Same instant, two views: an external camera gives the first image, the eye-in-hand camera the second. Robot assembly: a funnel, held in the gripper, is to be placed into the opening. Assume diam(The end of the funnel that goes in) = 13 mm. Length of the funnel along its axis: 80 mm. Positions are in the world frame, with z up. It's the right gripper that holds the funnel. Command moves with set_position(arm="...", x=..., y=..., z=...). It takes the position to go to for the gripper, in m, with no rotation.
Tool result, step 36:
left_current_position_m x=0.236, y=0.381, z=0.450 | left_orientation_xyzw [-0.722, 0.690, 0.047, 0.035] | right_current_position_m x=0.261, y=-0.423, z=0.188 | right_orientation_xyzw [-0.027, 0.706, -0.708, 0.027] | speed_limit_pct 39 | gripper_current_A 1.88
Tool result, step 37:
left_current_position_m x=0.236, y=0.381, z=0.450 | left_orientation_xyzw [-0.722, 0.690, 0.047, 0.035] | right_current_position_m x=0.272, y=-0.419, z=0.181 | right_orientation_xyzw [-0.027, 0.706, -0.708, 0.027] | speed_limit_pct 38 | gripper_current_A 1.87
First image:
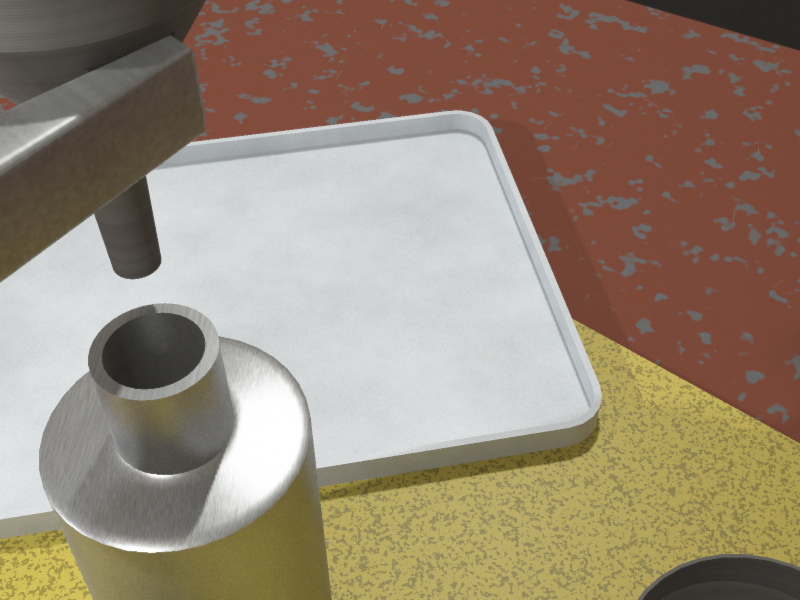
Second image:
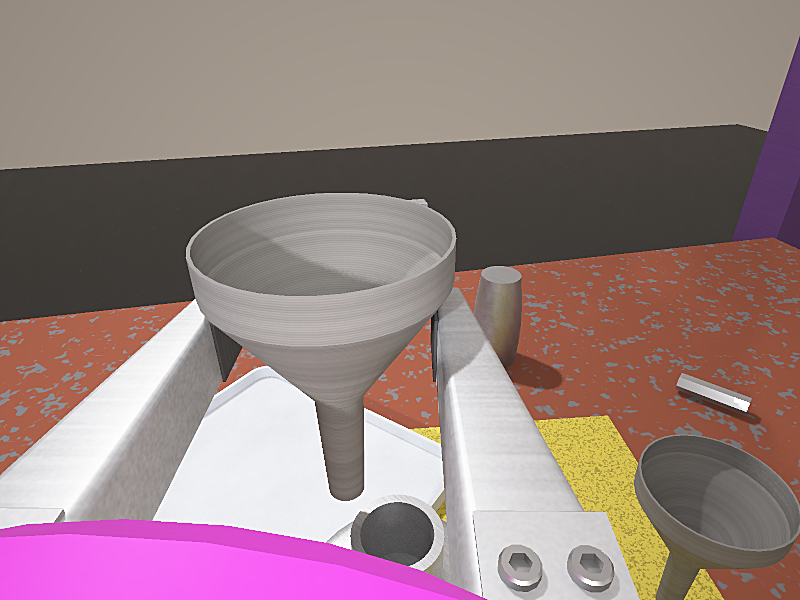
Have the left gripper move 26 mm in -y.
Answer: set_position(arm="left", x=0.236, y=0.355, z=0.450)
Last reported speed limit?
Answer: 38%
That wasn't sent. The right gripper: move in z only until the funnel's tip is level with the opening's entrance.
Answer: set_position(arm="right", x=0.272, y=-0.419, z=0.171)
